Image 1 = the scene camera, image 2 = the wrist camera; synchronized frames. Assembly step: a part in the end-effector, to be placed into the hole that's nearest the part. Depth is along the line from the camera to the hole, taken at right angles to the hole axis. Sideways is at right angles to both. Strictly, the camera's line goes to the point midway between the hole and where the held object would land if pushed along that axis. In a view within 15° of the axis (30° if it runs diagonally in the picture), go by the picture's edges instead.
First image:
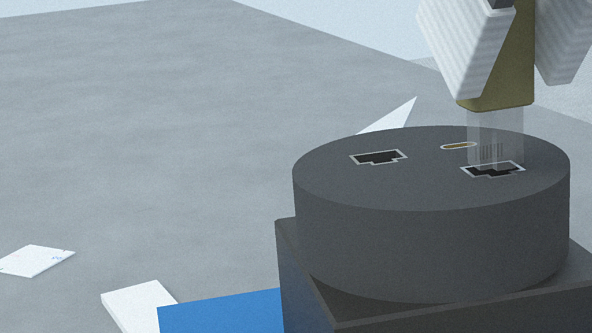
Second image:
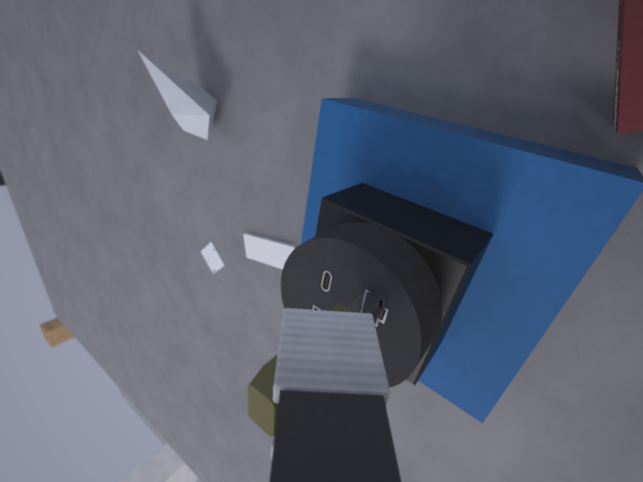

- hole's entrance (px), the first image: (492, 168)
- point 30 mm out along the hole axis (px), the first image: (490, 47)
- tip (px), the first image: (495, 164)

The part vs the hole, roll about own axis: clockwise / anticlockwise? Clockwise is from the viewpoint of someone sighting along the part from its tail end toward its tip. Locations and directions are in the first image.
anticlockwise
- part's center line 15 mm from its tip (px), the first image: (494, 104)
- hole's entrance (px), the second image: (371, 308)
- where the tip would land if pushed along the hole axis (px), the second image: (371, 306)

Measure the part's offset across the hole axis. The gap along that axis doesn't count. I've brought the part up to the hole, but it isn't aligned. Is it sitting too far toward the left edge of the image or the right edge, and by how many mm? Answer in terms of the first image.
The right edge, 0.7 mm

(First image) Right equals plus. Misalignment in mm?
0.7 mm
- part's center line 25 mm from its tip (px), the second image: (332, 343)
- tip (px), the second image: (370, 307)
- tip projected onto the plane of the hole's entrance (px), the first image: (495, 168)
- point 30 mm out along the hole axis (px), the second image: (324, 352)
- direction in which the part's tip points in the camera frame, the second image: [0.61, -0.32, 0.73]
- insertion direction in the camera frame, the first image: [0.08, 0.95, 0.30]
